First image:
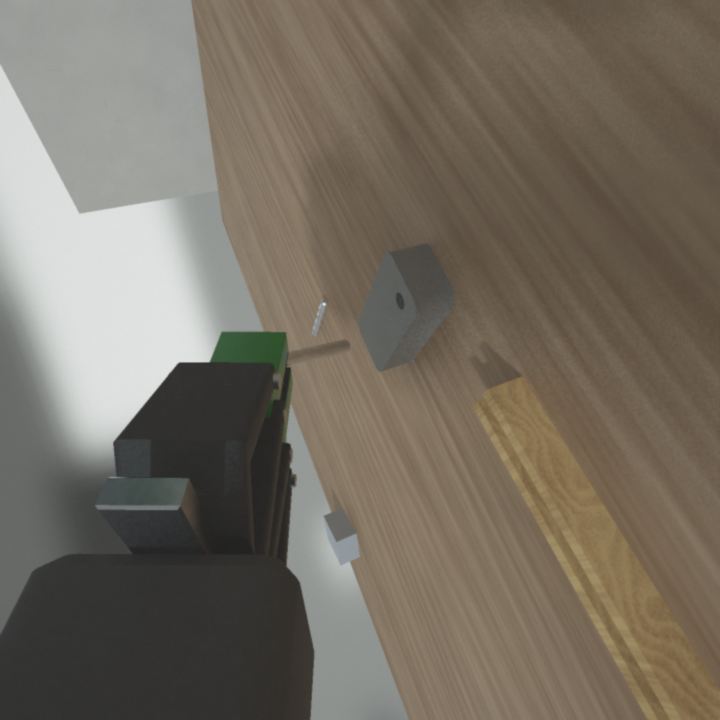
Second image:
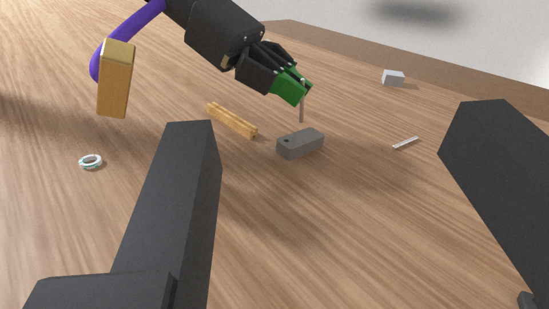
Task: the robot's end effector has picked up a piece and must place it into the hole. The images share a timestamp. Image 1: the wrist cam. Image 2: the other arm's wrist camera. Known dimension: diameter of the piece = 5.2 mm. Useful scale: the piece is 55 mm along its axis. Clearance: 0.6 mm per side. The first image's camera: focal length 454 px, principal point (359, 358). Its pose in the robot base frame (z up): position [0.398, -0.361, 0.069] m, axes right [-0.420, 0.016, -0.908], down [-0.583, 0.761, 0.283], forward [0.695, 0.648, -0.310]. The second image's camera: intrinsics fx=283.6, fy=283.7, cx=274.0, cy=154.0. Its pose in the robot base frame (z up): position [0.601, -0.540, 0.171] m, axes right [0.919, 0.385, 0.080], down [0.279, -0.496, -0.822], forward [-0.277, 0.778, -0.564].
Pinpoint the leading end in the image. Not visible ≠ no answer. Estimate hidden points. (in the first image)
(348, 345)
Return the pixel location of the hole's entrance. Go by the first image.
(399, 301)
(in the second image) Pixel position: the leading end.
(301, 122)
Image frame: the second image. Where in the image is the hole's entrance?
(286, 140)
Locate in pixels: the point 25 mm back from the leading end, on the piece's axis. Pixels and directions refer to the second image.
(301, 103)
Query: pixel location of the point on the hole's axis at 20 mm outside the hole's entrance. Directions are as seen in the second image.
(288, 125)
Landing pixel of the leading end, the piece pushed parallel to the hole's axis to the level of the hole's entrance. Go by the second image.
(299, 134)
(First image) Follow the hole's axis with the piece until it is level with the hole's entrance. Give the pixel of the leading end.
(386, 333)
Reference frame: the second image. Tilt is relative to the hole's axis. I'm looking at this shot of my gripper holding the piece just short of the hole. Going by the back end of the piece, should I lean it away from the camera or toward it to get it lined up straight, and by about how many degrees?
Away from the camera, 6.7°
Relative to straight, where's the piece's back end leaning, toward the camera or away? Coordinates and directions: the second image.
It's leaning toward the camera.
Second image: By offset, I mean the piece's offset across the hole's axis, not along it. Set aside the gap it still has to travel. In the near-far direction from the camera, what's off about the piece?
It's too far from the camera.
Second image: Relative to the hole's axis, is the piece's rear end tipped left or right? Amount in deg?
5.7° left
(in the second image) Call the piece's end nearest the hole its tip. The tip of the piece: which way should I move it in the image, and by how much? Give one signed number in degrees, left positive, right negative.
5.7°
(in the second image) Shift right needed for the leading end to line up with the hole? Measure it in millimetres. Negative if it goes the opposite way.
-14.4
